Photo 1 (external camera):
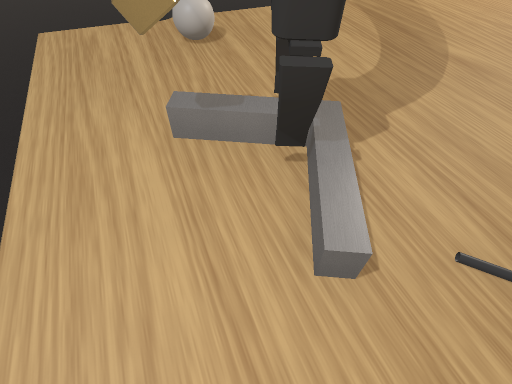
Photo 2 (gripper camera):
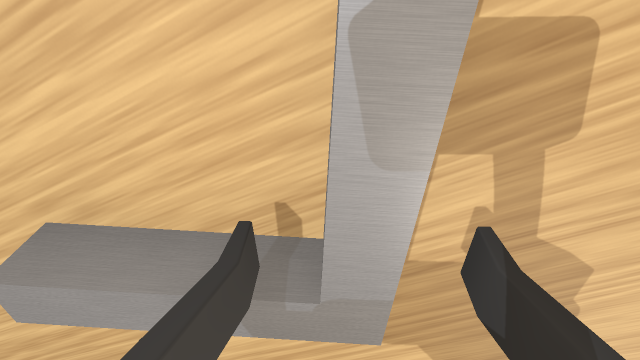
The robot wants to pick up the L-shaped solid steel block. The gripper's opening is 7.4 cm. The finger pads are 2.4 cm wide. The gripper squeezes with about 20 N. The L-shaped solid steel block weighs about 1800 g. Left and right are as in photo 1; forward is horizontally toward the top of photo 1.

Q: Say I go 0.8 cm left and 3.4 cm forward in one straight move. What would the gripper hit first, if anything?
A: The L-shaped solid steel block
